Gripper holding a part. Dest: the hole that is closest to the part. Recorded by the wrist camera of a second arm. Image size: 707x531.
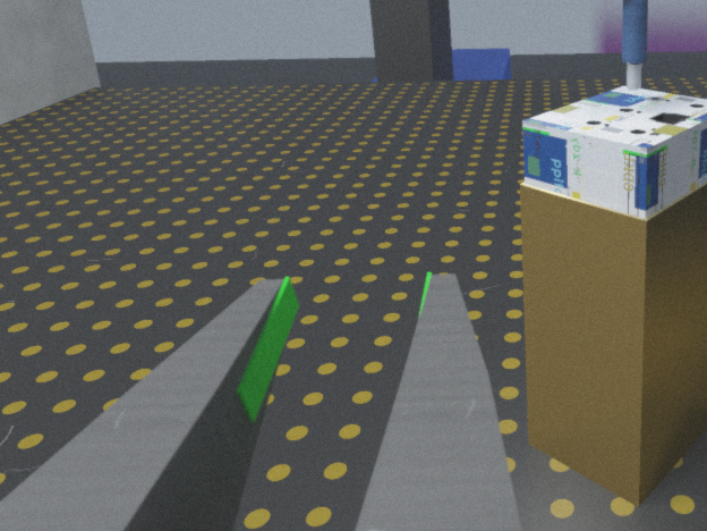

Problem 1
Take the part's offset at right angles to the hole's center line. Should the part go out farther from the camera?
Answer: Yes

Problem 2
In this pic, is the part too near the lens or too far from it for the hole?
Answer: Too near

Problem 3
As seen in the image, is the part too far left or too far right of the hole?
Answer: Too far right

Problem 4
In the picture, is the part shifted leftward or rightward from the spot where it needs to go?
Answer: It's shifted rightward.

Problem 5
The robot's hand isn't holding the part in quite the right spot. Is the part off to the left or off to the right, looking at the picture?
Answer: It's off to the right.
